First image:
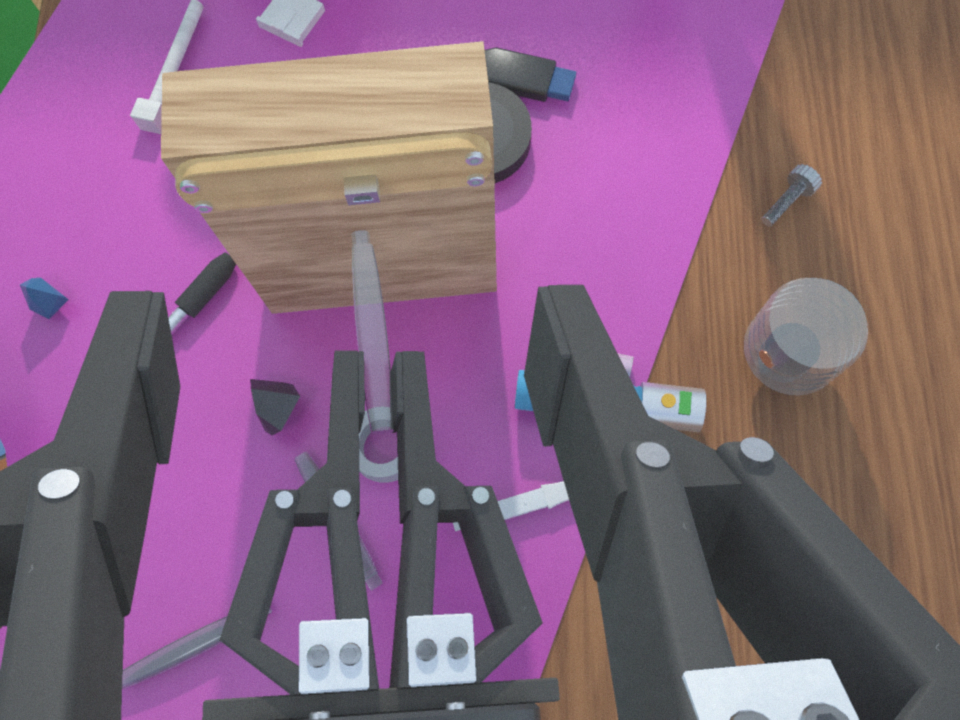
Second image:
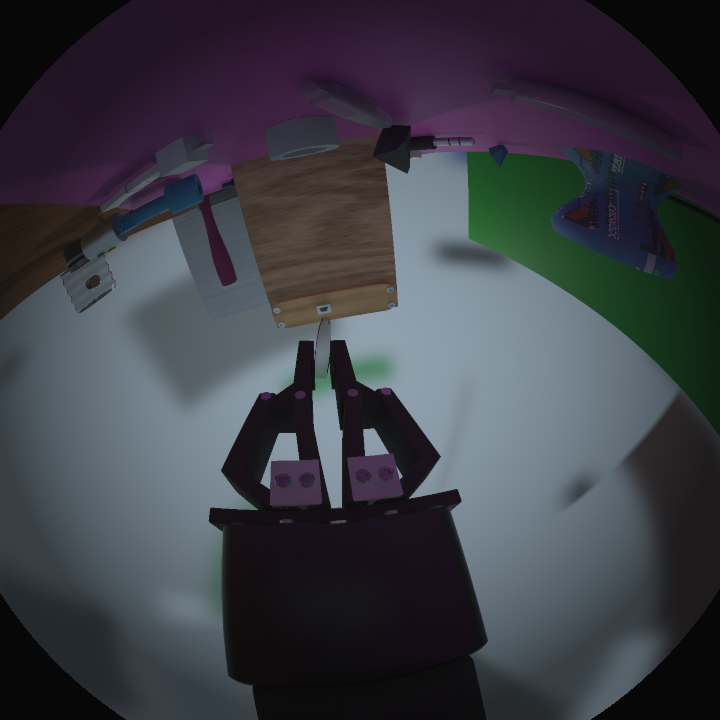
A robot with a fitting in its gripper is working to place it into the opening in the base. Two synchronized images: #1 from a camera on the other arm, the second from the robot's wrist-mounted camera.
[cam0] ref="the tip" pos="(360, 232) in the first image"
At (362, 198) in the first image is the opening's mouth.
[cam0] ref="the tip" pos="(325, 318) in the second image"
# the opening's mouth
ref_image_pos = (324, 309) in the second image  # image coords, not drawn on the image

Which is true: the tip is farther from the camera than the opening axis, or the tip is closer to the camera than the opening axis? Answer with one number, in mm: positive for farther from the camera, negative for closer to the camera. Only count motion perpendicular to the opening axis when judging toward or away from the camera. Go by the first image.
-1
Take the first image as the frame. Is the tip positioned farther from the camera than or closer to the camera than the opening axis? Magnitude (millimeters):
closer, 1 mm
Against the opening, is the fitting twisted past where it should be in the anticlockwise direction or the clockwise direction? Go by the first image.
clockwise
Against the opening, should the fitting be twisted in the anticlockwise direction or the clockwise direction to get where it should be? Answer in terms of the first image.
anticlockwise
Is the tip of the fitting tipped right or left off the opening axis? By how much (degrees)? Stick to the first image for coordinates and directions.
left, 3°
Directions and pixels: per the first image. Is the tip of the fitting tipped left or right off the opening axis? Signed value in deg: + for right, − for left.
-3
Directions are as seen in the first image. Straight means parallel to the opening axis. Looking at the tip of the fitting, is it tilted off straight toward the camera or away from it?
Toward
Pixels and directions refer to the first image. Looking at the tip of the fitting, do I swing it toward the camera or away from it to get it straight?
Away
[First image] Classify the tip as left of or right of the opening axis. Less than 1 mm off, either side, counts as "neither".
left
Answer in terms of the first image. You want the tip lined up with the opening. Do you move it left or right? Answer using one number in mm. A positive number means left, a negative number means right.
-1
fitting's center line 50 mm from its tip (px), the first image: (377, 386)
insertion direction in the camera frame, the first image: [-0.09, -0.95, 0.30]
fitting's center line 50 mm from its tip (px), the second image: (322, 358)
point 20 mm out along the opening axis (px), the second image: (324, 322)
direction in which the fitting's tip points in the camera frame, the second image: [-0.06, -0.59, 0.81]
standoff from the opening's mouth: 12 mm
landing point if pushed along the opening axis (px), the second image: (325, 310)
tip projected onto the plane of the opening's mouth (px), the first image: (358, 197)
